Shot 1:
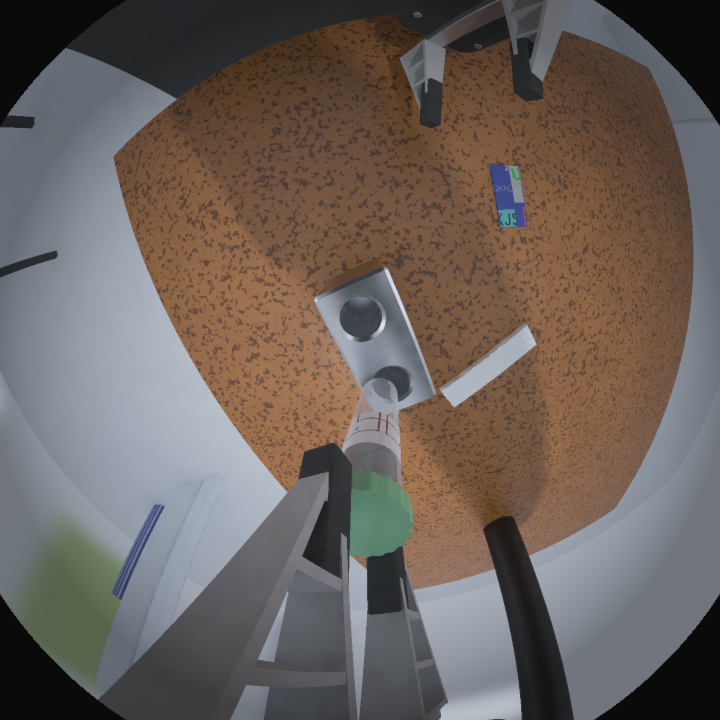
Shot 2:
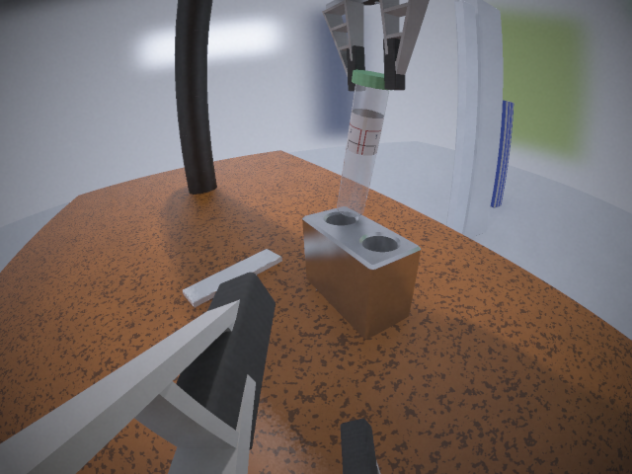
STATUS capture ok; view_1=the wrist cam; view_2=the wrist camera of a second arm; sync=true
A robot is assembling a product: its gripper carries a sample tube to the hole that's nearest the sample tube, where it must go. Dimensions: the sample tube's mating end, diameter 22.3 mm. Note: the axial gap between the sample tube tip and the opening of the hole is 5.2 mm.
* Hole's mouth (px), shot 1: [391, 385]
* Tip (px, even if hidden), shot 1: [379, 394]
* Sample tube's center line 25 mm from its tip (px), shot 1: [377, 409]
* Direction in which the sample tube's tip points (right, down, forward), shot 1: [0.11, -0.20, 0.97]
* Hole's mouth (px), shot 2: [341, 218]
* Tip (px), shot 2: [350, 209]
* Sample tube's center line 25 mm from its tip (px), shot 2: [355, 183]
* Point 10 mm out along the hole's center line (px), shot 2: [340, 206]
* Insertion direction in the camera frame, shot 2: [0.05, 0.89, 0.46]
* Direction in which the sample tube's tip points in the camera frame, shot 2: [-0.09, 0.75, 0.65]
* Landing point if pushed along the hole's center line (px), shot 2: [350, 215]
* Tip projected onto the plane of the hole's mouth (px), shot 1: [379, 390]

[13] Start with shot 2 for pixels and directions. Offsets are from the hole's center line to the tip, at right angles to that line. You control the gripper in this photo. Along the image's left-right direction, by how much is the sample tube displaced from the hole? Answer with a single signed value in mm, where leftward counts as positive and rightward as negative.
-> -7.3 mm

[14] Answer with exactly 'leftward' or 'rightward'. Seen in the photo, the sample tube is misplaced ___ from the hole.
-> rightward

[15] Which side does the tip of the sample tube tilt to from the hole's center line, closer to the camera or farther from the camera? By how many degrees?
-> 13 degrees farther

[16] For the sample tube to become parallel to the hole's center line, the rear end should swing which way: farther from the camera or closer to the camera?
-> Farther

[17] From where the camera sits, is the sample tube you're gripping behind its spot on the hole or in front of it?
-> Behind

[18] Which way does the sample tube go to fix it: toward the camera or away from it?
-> Toward the camera, 5.0 mm.

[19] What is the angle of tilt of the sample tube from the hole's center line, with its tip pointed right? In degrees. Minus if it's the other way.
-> -9

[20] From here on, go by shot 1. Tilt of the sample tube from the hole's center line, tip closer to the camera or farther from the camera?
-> Farther

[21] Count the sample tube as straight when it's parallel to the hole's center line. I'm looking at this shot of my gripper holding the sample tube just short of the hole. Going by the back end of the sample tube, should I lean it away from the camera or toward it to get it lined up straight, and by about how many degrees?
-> Away from the camera, 15°
